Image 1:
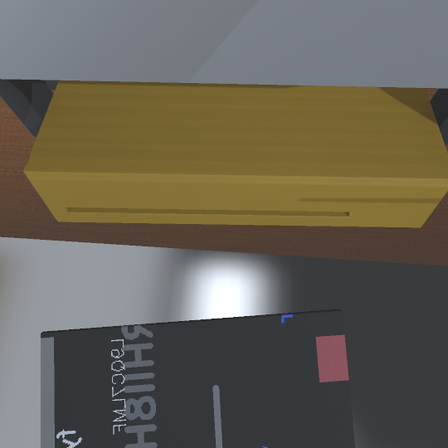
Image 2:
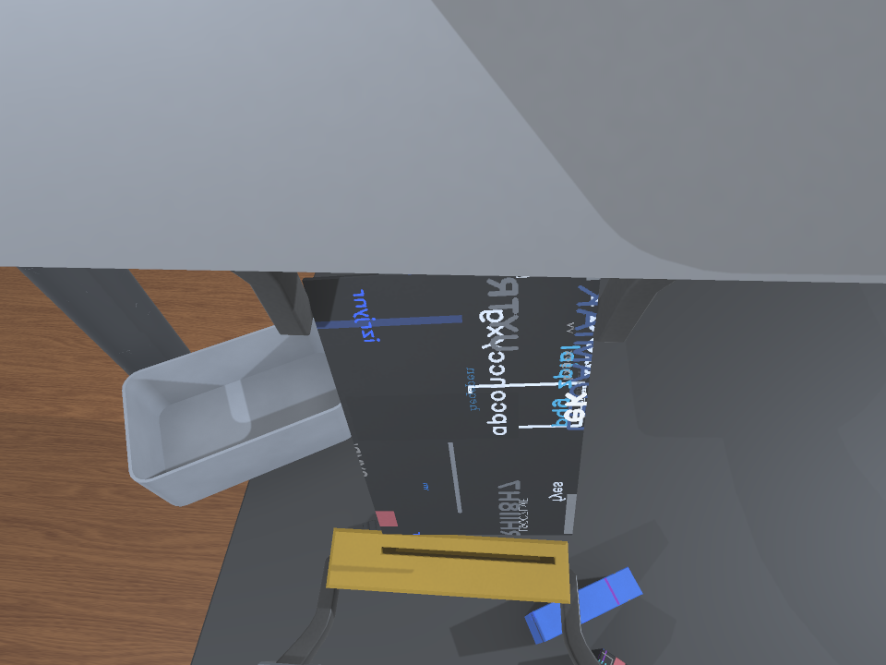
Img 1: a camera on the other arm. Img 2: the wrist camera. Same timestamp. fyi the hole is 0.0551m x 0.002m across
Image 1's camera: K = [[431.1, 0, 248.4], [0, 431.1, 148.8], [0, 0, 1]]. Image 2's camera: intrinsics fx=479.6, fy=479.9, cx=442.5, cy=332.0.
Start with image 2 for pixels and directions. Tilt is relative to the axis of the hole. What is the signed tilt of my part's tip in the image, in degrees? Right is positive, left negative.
3°

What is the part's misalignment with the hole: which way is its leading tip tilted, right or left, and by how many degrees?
Right, 3 degrees

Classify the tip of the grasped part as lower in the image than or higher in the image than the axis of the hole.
Higher

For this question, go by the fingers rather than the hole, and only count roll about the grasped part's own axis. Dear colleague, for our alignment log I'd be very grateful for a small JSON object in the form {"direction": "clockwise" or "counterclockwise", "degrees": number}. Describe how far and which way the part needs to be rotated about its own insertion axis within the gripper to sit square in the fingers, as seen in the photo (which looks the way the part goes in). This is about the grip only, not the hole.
{"direction": "counterclockwise", "degrees": 2}

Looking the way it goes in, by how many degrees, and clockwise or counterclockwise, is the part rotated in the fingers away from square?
It's rotated 2° clockwise away from square.

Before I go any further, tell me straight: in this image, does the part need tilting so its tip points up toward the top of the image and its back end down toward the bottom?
Yes

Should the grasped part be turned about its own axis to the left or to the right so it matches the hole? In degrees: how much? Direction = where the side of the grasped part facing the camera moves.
2° left

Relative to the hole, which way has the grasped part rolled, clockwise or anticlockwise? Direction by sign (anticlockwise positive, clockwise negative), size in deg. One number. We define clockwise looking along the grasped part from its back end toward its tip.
2
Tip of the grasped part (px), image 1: x=192, y=320
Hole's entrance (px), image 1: x=209, y=212
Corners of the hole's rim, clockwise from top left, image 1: x=67, y=208, x=349, y=212, x=347, y=217, x=70, y=213
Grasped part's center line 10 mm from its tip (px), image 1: x=195, y=379
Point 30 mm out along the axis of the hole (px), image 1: x=197, y=386
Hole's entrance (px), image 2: x=467, y=555
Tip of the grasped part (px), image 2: x=475, y=533
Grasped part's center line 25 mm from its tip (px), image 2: x=469, y=479
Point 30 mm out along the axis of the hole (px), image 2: x=467, y=558
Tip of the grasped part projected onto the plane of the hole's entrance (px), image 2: x=474, y=534
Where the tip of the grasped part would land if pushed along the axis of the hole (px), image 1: x=200, y=227
